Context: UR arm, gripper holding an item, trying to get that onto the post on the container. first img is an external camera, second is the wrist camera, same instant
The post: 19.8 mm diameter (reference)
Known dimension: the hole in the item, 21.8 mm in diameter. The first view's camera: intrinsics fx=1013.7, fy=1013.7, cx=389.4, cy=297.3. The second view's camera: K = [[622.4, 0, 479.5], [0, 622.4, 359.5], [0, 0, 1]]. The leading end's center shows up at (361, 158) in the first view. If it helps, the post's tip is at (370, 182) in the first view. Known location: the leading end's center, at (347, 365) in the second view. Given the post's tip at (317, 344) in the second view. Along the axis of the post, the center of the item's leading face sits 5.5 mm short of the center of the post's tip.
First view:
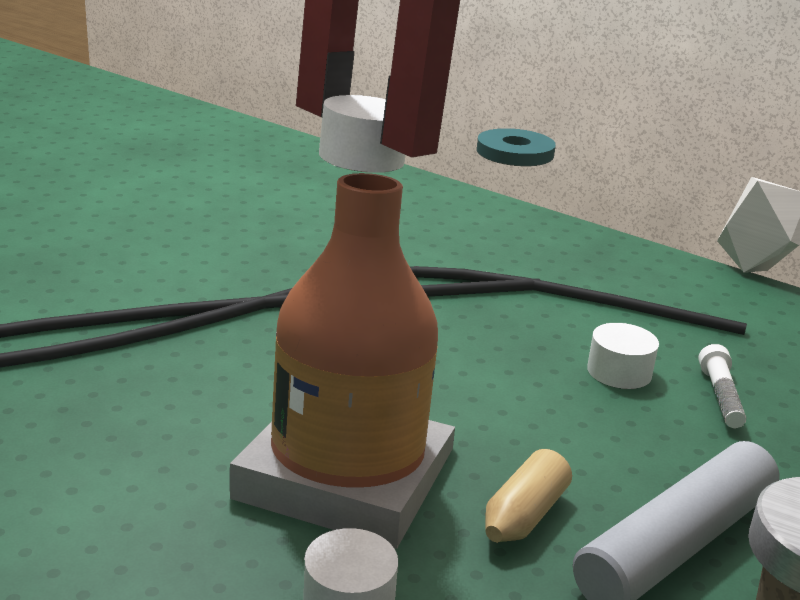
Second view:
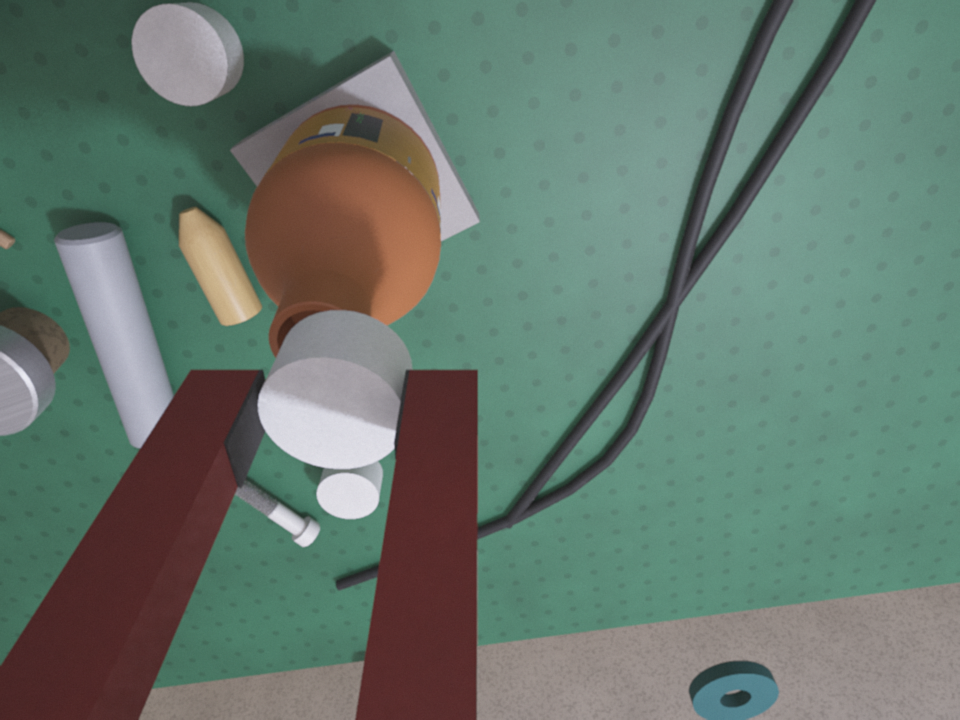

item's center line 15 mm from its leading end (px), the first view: (367, 110)
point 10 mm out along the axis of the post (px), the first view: (372, 149)
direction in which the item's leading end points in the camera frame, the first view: [-0.13, 0.90, 0.43]
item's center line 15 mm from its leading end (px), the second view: (332, 413)
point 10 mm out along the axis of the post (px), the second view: (309, 372)
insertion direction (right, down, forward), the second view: [-0.06, -0.58, 0.81]
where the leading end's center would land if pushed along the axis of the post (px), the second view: (350, 350)
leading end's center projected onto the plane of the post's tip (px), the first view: (360, 175)
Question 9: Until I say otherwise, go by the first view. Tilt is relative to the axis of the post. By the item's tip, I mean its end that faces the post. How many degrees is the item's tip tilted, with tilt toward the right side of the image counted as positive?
-2°
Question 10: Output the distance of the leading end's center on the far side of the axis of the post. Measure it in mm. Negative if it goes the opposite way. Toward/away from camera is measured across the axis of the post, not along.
+6.0
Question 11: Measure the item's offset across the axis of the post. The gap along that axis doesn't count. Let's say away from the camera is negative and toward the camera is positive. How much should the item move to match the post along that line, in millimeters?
+6.0 mm
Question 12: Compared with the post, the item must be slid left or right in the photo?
Right
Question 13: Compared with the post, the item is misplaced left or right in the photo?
Left
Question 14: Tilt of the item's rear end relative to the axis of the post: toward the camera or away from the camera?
toward
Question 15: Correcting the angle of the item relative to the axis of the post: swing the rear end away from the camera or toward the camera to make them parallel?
away
